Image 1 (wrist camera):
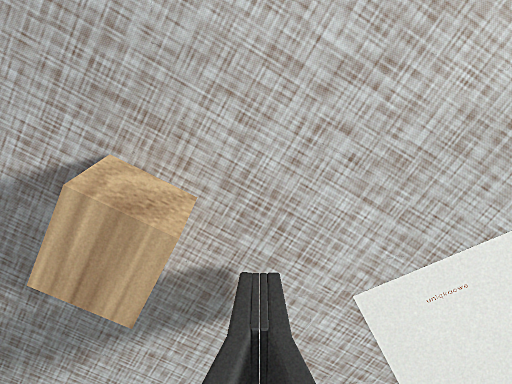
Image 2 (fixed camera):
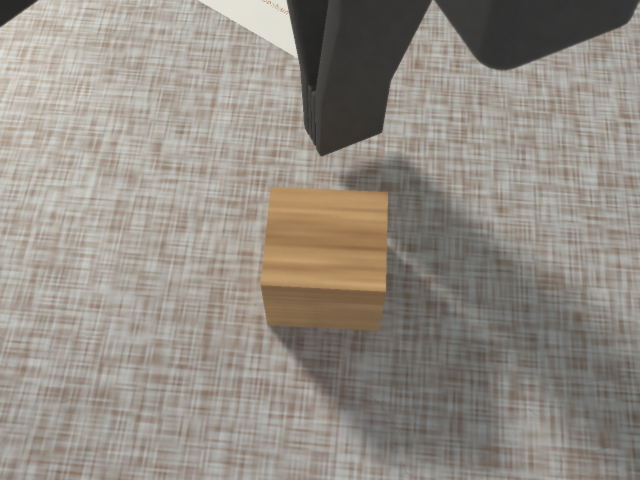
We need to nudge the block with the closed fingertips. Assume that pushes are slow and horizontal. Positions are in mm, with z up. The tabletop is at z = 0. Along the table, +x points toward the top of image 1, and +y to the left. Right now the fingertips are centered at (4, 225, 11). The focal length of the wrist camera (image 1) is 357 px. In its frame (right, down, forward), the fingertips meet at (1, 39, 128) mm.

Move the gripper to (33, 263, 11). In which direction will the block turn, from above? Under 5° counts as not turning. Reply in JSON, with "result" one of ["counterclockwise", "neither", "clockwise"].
{"result": "counterclockwise"}

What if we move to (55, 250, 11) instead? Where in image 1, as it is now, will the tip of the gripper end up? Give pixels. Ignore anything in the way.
(179, 165)
